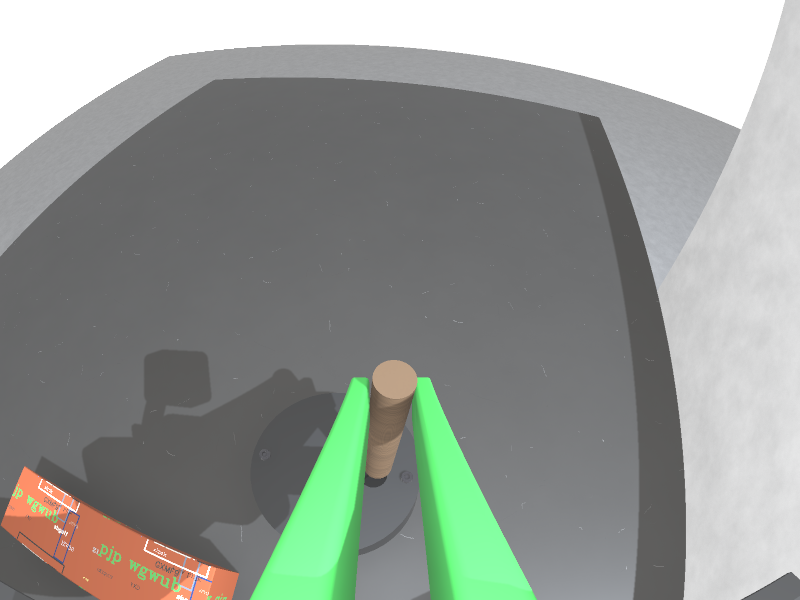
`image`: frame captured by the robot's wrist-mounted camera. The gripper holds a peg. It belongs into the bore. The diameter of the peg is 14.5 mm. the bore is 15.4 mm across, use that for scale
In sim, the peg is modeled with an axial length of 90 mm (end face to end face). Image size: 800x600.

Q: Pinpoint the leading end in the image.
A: [377, 465]
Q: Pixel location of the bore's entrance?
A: [373, 474]
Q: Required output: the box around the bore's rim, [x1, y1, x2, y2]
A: [359, 461, 387, 487]
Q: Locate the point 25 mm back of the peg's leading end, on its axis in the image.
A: [380, 448]
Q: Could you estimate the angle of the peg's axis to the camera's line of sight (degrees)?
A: 18
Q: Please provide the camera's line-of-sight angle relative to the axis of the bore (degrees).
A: 17
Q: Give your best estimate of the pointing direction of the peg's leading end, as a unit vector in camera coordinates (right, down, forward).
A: [-0.11, 0.65, 0.75]
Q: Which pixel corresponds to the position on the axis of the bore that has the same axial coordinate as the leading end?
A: [371, 464]
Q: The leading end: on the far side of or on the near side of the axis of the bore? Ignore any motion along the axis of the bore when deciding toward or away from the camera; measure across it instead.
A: Near side
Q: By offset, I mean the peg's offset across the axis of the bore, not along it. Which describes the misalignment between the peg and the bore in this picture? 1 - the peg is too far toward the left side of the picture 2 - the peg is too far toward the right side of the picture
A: 2
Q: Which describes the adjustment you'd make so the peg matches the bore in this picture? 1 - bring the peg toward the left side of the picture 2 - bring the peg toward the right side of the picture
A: 1
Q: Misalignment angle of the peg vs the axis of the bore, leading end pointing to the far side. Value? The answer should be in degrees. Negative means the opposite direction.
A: 1
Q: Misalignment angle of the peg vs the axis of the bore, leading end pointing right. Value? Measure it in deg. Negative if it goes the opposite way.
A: -5
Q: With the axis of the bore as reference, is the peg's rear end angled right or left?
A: Right
